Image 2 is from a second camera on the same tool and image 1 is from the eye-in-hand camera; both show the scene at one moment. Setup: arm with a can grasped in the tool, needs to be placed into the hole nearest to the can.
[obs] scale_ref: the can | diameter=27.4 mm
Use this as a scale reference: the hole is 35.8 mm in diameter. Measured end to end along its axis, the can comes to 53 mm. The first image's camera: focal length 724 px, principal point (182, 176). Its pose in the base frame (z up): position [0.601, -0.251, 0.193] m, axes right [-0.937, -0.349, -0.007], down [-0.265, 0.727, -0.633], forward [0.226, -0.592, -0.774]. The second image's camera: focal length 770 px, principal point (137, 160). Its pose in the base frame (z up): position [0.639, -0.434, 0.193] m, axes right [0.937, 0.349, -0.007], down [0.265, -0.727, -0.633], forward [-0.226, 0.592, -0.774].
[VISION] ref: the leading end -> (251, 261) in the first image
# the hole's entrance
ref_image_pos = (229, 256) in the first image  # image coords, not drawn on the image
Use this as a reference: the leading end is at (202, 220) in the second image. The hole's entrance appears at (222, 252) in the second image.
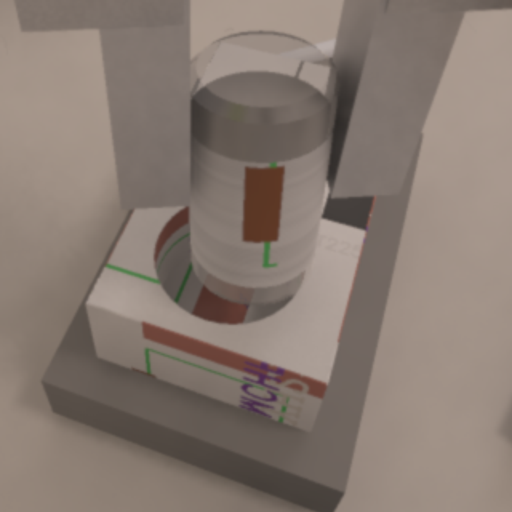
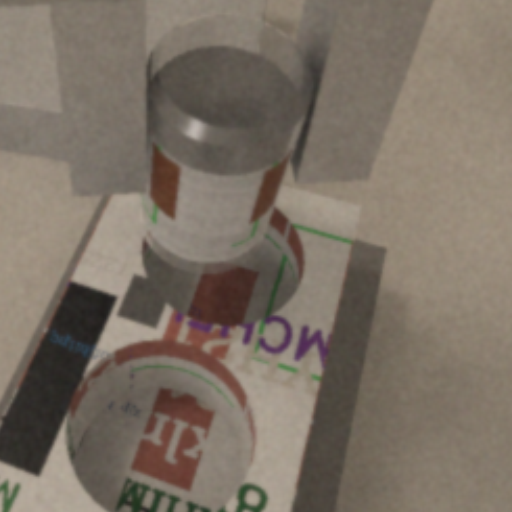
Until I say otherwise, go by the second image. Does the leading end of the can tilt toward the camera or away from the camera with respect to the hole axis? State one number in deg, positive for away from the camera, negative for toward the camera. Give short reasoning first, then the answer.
If it were straight, the can would be seen about 35° from end-on
It's seen about 28° from end-on
Its tail end leans 35 - 28 = 7° toward the camera, so its leading end points away from the camera
So: 7
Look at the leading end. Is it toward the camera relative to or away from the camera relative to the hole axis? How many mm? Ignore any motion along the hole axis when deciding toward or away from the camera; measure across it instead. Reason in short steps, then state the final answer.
The second image: leading end at (202, 220), hole at (222, 252)
The first image: leading end at (251, 261), hole at (229, 256)
Let g be the gap along the axis, d the offset away from the second image's camera, and s the offset to the right in the second image
s ≈ -5.3 mm
In the second image it looks 6.2 mm out along the axis: 0.54 g + 0.84 d + 0.02 s = 6.2
In the first image it looks -0.7 mm out along the axis: 0.55 g - 0.84 d + 0.05 s = -0.7
Solving: g = 5.4 mm, d = 4.0 mm
So: away, 4.0 mm
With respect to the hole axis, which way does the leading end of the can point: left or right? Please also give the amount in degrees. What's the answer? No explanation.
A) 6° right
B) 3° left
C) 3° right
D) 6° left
B
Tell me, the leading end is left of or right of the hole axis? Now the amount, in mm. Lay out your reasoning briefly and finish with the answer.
Leading end at (202, 220), hole at (222, 252)
Gap along the axis ≈ 5.4 mm
Pushed straight in, it lands at (200, 233)
Its miss has a component of 24.0 px left
Scale that way ≈ 4.52 px/mm
Offset = 24.0 / 4.52 = 5.3 mm
So: left, 5.3 mm
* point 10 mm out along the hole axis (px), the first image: (231, 231)
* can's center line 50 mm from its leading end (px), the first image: (261, 79)
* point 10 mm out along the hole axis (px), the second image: (226, 226)
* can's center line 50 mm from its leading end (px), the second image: (228, 79)
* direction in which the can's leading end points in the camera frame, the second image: [-0.02, 0.53, 0.85]
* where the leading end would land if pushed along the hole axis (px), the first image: (250, 273)
